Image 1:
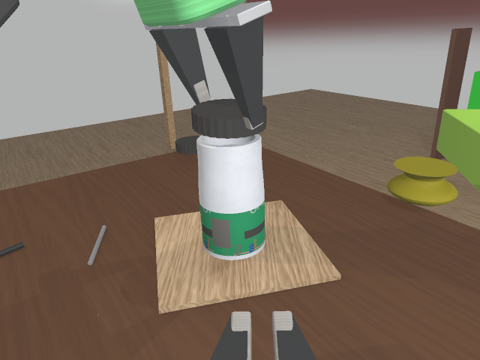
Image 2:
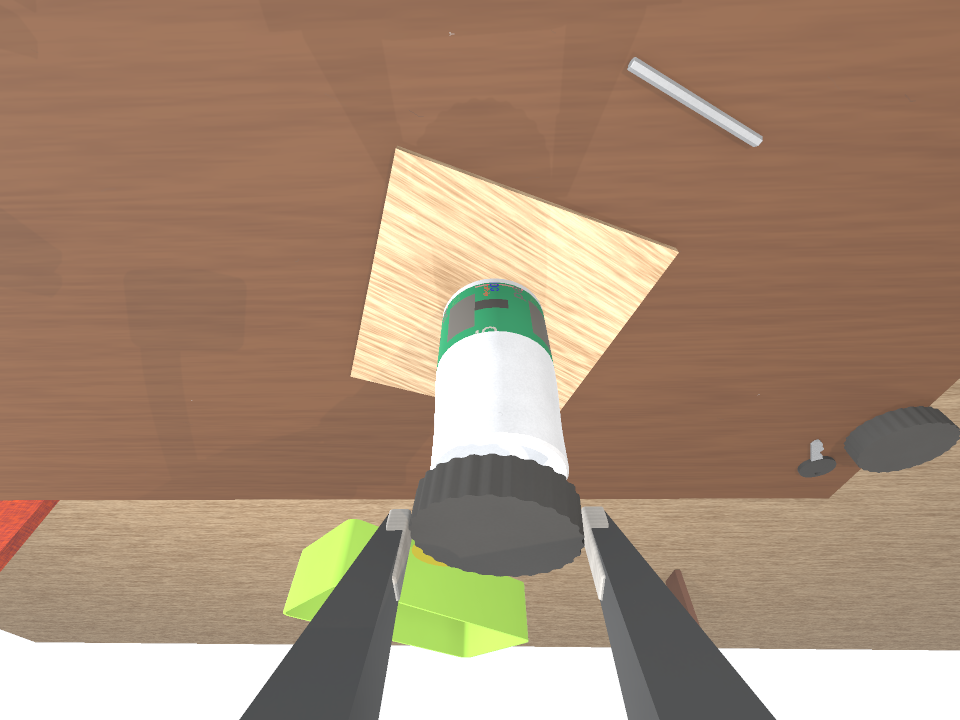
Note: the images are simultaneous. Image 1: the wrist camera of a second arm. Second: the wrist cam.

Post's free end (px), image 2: (499, 477)
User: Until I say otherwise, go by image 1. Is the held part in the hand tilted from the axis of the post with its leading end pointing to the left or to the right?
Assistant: Left
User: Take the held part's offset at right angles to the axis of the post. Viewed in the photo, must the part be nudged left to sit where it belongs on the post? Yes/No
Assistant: Yes
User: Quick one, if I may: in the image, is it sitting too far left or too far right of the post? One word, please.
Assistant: right
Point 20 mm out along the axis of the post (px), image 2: (501, 529)
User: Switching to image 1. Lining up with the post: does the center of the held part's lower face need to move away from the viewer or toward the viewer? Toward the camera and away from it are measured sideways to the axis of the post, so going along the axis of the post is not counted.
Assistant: Away
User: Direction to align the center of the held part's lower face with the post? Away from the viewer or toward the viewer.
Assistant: Away
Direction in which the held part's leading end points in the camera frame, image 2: [0.09, -0.66, 0.74]
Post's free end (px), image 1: (228, 137)
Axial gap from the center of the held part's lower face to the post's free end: 9.9 mm
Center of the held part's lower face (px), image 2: (496, 502)
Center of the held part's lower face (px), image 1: (229, 125)
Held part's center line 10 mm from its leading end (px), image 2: (495, 529)
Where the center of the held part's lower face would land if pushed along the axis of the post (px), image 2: (496, 478)
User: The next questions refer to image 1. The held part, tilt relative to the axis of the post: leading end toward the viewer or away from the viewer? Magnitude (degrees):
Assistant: Away, 4 deg
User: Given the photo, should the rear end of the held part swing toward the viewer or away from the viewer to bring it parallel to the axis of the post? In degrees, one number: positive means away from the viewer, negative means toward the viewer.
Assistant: 4
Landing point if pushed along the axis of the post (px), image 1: (229, 137)
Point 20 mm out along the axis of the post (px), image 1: (227, 113)
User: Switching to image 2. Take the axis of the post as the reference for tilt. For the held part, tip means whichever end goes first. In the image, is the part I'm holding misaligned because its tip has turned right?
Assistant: Yes
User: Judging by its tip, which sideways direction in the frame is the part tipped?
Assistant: Right
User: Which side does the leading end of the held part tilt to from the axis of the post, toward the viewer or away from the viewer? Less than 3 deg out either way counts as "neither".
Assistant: neither
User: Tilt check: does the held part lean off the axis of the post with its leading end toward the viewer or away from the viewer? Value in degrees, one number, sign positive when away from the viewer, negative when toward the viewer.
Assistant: 1
